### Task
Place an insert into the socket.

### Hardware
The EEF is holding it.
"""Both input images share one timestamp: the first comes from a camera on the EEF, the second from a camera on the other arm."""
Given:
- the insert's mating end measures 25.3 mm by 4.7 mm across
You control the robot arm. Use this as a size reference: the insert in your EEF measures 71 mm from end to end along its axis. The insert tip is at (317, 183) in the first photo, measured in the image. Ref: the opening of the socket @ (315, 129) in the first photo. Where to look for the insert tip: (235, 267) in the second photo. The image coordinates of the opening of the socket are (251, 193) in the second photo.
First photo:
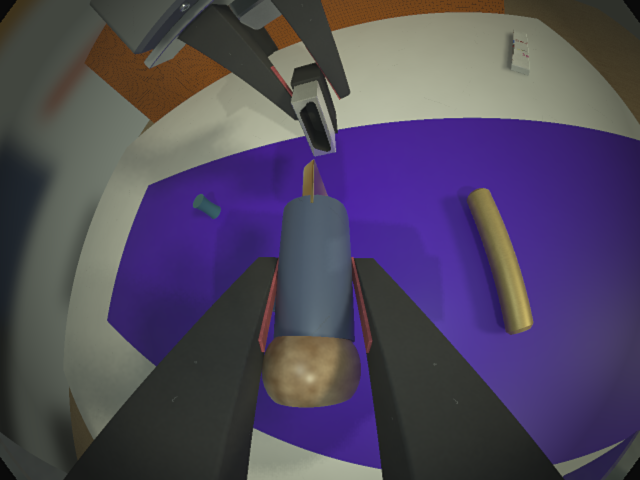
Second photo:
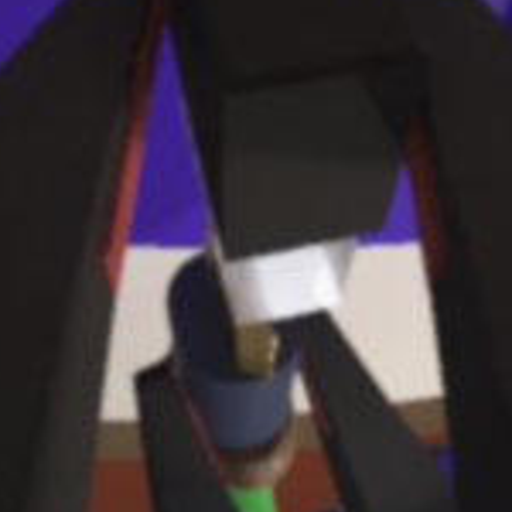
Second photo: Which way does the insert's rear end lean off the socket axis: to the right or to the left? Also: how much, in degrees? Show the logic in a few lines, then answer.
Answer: Tip at (235, 267)
50 mm back along its center line: (233, 381)
If it were straight, that would be at (233, 381)
The difference has a component of 0.0 px to the right
At about 5.22 px/mm, that's 0.0 / 5.22 = 0.0 mm
Its rear end leans asin(0.0 / 50) = 0° that way
=> 0 degrees
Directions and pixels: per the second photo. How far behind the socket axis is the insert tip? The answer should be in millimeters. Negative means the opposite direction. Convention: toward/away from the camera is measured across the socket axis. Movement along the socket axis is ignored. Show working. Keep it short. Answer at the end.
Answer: The second photo: tip at (235, 267), socket at (251, 193)
The first photo: tip at (317, 183), socket at (315, 129)
Let g be the gap along the axis, d the offset away from the second photo's camera, and s the offset to the right in the second photo
s ≈ -1.8 mm
In the second photo it looks 10.9 mm out along the axis: 0.54 g - 0.84 d - 0.01 s = 10.9
In the first photo it looks 20.1 mm out along the axis: 0.57 g + 0.69 d - 0.45 s = 20.1
Solving: g = 27.9 mm, d = 4.9 mm
=> 4.9
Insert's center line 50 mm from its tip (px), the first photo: (315, 321)
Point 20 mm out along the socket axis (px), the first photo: (314, 159)
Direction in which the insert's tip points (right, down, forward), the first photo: [0.00, -0.88, 0.48]
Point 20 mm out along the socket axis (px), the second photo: (248, 273)
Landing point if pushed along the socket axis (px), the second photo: (237, 157)
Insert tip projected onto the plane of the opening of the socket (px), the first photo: (317, 138)
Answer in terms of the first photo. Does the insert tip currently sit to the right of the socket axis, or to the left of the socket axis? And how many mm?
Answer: Right, 1.2 mm
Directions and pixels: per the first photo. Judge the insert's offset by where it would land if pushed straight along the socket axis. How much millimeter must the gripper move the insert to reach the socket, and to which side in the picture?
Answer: 1.2 mm to the left
